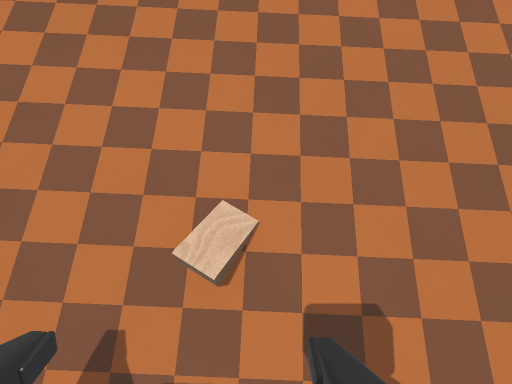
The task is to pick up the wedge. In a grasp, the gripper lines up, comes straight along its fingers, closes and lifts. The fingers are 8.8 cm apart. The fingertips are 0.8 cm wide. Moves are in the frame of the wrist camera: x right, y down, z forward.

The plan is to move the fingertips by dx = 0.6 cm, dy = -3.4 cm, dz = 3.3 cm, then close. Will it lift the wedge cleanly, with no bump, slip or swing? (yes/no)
no
